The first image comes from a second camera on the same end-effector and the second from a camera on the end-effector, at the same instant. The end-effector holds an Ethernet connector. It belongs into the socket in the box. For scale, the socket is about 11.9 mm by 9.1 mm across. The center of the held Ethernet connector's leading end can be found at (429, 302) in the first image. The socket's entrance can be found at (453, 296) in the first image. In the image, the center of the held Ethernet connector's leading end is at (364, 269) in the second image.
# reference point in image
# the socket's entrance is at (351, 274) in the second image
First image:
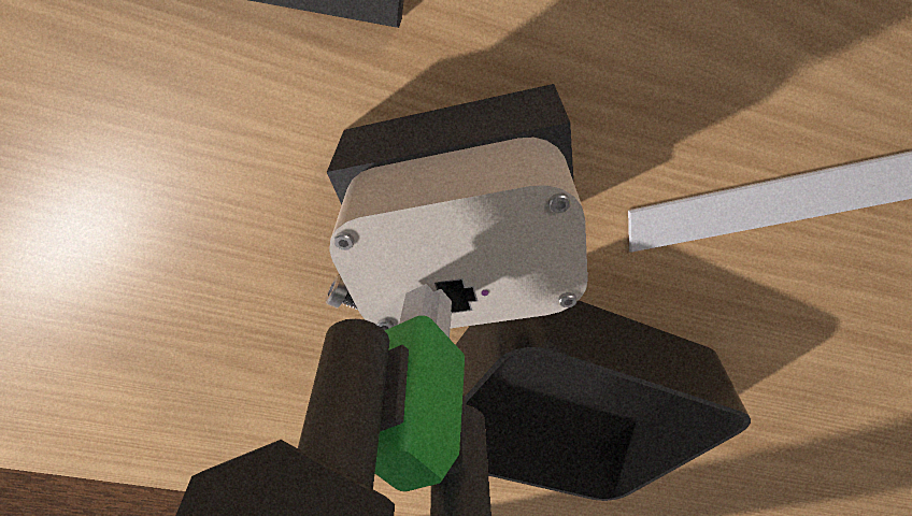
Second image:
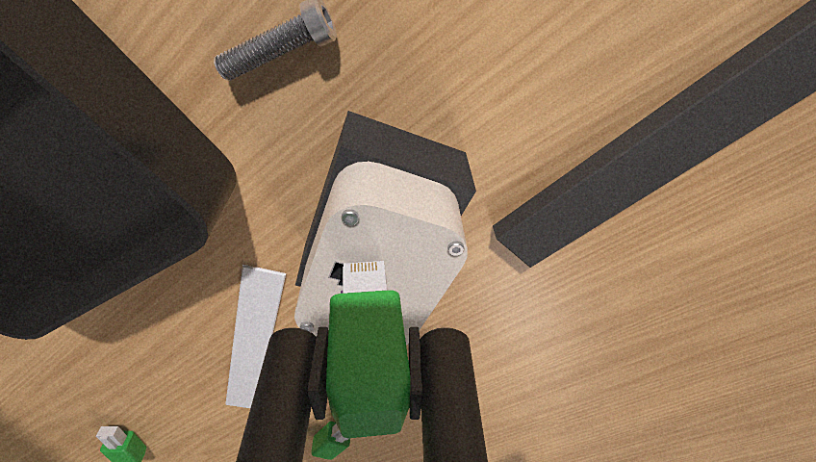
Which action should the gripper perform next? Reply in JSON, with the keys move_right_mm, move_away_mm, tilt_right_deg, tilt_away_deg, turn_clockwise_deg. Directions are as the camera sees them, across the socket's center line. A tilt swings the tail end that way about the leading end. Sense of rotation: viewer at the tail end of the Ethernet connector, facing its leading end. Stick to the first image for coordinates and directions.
{"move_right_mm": 6.5, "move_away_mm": 0.6, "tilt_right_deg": 3, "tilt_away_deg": 4, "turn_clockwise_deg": 21}
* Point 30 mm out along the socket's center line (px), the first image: (453, 395)
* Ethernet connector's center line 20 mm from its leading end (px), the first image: (419, 362)
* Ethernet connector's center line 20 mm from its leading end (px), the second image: (366, 324)
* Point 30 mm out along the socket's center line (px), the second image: (342, 361)
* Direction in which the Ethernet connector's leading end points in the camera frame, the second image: [-0.09, -0.63, 0.77]
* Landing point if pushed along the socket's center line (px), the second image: (364, 263)
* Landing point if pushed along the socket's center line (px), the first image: (429, 294)
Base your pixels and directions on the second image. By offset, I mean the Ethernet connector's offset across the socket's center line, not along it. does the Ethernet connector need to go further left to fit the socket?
yes
